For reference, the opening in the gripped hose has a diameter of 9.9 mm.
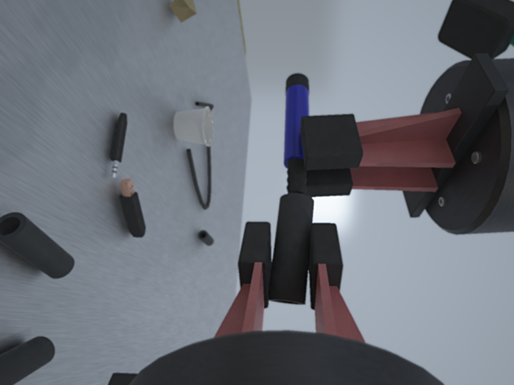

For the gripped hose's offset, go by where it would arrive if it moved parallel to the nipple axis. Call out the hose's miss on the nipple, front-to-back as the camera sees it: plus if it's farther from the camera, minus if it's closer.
-3.9 mm
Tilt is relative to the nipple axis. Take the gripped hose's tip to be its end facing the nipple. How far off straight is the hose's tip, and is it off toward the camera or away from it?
11.3°, toward the camera
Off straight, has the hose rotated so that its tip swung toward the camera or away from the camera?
Toward the camera
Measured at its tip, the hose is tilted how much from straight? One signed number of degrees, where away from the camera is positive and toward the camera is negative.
-11.3°
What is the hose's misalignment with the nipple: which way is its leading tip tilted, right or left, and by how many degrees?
Right, 5.3 degrees
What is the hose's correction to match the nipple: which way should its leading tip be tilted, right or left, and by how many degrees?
Left, 5.3 degrees
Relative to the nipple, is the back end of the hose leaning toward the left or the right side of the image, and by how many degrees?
Toward the left side, 5.3 degrees
